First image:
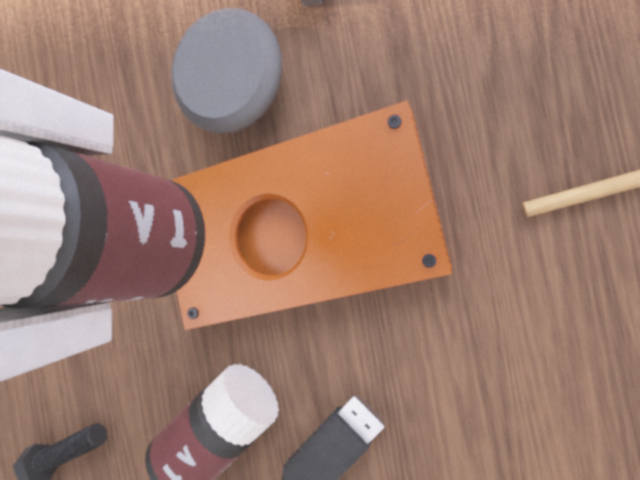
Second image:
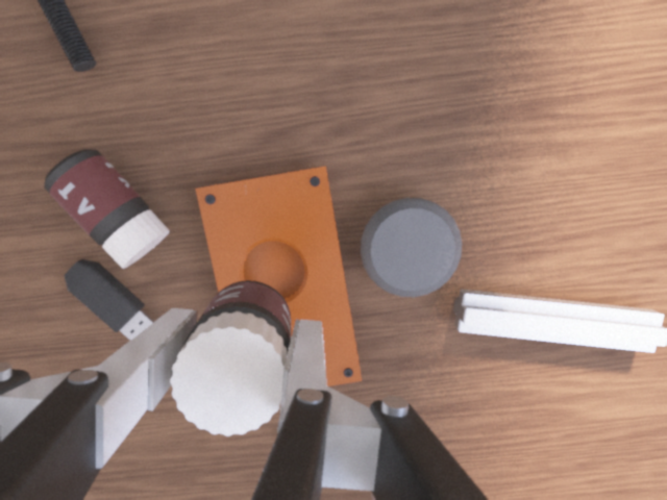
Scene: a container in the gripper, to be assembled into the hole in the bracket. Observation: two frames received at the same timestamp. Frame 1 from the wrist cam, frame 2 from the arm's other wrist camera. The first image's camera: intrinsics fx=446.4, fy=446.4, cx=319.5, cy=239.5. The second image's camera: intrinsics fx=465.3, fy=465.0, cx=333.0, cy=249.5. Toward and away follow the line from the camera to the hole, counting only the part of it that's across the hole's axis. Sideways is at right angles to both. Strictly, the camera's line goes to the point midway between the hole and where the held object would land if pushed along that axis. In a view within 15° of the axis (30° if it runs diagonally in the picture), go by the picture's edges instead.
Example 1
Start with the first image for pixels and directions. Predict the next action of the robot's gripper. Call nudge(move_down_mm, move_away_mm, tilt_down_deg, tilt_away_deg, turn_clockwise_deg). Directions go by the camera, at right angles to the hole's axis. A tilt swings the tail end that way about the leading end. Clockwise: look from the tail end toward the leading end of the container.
nudge(0.0, 1.3, 5, -3, 0)
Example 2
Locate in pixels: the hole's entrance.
(267,237)
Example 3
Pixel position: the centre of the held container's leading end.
(161,238)
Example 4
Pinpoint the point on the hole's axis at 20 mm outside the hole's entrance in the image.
(240,237)
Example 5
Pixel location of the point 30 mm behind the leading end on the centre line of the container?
(36,225)
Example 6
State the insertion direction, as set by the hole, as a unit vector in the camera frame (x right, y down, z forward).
[0.31, -0.01, 0.95]
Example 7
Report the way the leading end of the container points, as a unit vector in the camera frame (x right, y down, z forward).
[0.36, 0.07, 0.93]
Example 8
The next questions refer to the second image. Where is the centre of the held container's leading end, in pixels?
(249,319)
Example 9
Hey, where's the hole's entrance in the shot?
(273,272)
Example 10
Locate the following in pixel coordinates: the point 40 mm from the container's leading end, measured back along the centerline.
(233,369)
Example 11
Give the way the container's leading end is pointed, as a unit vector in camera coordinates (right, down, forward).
[-0.08, -0.15, 0.99]
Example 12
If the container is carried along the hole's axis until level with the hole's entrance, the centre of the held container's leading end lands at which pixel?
(273,275)
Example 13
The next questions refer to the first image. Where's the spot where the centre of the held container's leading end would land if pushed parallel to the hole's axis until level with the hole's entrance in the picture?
(270,237)
